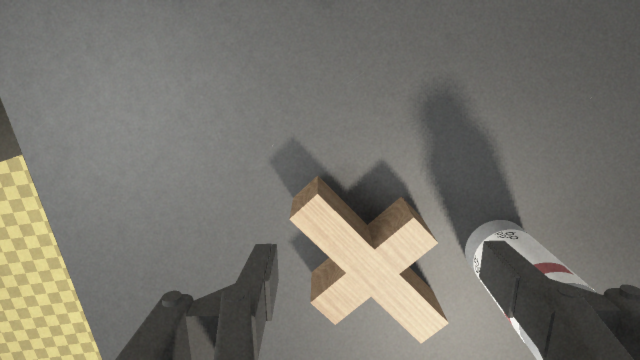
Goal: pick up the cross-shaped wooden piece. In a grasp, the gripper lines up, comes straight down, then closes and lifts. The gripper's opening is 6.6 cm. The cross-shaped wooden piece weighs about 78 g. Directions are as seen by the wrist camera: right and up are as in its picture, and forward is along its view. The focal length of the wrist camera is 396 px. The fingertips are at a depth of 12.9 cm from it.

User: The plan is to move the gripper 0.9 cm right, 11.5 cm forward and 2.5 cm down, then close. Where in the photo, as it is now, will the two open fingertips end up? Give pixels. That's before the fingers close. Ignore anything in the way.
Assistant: (312, 264) and (419, 263)

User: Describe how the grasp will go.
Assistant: It's held firmly, and lifts cleanly.

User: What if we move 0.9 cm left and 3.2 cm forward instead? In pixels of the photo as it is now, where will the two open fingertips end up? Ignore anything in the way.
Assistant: (263, 245) and (426, 243)

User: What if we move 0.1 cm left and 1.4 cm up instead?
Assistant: (274, 218) and (477, 215)

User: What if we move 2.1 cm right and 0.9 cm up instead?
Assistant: (341, 234) and (544, 231)

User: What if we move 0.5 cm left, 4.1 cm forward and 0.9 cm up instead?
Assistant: (277, 222) and (430, 219)

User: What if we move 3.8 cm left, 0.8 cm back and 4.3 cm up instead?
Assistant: (148, 125) and (365, 122)

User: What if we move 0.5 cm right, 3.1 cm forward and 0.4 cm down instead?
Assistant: (297, 256) and (460, 254)

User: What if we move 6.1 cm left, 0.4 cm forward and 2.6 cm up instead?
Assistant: (98, 180) and (295, 178)
